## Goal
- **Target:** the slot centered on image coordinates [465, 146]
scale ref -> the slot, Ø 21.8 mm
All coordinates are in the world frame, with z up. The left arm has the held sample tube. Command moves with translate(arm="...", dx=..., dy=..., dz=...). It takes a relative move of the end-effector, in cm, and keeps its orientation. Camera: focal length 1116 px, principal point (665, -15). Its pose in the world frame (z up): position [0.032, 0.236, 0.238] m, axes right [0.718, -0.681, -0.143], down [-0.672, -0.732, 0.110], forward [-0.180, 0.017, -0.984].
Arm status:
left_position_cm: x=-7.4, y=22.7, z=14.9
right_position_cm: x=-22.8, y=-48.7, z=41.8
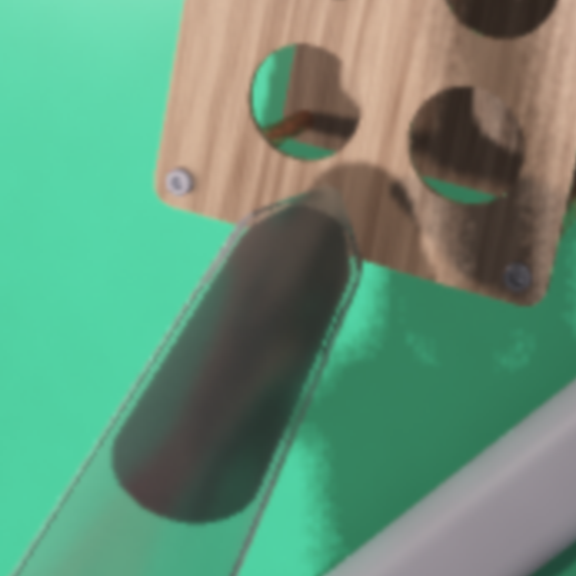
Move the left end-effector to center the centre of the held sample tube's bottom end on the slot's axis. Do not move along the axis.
translate(arm="left", dx=2.0, dy=-0.9, dz=0.0)
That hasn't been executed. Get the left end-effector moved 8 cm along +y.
translate(arm="left", dx=0.0, dy=8.0, dz=0.0)
